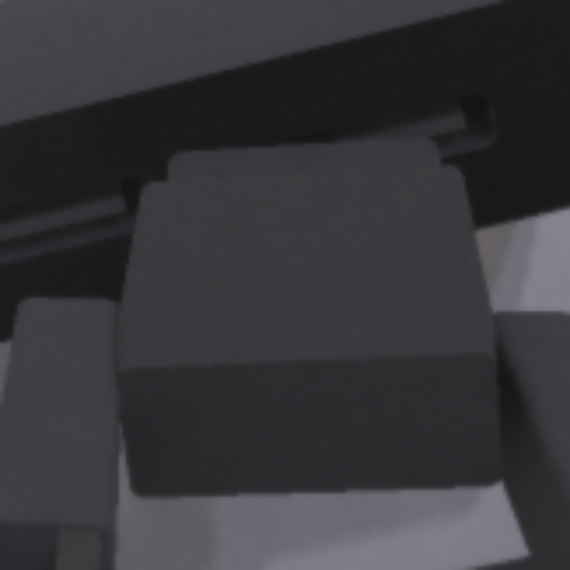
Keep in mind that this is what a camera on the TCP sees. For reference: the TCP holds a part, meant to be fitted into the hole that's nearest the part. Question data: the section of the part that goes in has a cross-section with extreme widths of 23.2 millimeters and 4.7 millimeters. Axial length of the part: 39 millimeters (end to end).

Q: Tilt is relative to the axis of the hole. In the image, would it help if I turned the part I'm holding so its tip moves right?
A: No

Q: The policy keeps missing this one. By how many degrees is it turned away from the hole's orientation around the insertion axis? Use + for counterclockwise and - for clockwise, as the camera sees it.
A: -9°

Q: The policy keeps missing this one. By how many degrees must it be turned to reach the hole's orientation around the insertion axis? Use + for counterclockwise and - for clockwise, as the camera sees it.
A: 9°

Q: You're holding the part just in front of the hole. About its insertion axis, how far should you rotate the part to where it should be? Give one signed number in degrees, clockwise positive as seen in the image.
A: -9°

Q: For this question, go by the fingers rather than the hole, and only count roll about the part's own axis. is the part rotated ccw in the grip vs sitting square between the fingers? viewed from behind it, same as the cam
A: yes

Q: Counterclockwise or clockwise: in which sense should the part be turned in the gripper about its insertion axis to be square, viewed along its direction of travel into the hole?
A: Clockwise

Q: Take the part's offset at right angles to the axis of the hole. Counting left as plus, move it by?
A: -5 mm

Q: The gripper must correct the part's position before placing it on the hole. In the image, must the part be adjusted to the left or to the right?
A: To the right
